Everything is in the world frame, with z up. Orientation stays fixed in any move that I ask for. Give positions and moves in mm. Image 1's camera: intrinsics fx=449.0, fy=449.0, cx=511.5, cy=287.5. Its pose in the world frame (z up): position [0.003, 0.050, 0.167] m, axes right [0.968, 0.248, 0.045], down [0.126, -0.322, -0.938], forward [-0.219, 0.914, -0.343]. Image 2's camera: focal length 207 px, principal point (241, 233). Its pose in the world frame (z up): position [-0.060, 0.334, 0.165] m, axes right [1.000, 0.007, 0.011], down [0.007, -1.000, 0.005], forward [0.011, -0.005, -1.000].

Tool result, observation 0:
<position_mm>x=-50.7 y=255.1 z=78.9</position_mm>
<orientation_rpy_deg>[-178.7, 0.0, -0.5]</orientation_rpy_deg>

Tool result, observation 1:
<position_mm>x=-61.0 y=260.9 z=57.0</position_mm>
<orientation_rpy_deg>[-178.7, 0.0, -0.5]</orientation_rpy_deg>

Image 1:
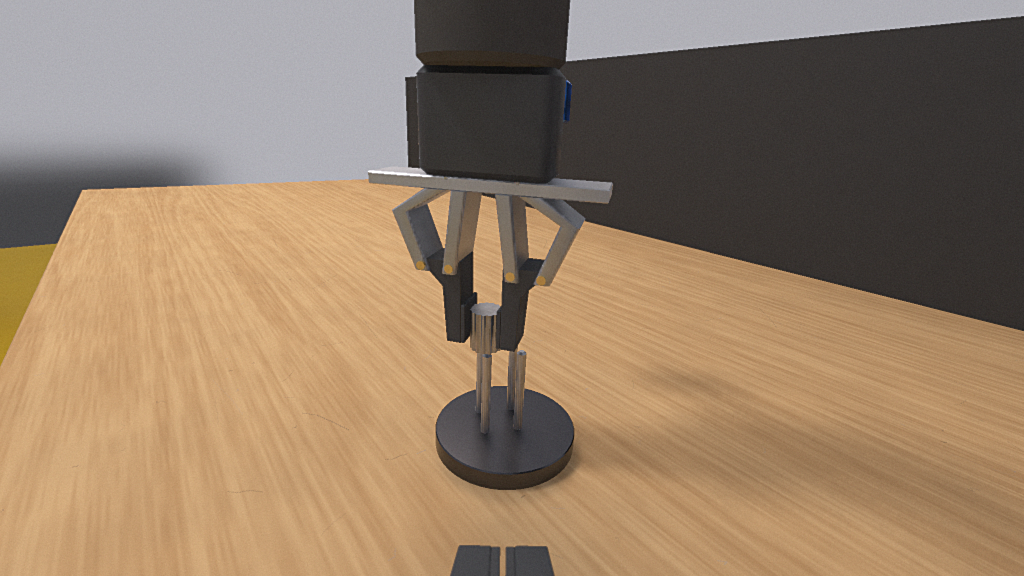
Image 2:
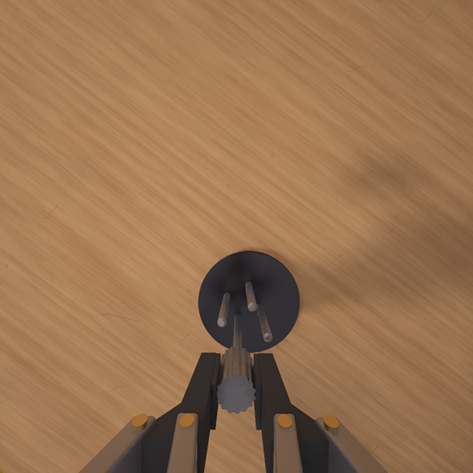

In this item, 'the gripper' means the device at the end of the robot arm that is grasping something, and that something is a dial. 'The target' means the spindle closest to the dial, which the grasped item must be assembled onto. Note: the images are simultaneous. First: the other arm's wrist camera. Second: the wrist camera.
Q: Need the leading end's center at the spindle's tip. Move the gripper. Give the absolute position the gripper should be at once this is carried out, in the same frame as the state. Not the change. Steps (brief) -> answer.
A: Now at x=-61.0 y=260.9 z=57.0
Move by x=0.5 y=1.3 z=-5.1
x: -61.0 + 0.5 = -60.5
y: 260.9 + 1.3 = 262.2
z: 57.0 - 5.1 = 51.9
=> x=-60.5 y=262.2 z=51.9
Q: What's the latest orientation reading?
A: [-178.7, 0.0, -0.5]
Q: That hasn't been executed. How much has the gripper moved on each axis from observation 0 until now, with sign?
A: x=-10.3 y=5.8 z=-21.9
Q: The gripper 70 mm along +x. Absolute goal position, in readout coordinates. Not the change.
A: x=9.0 y=260.9 z=57.0
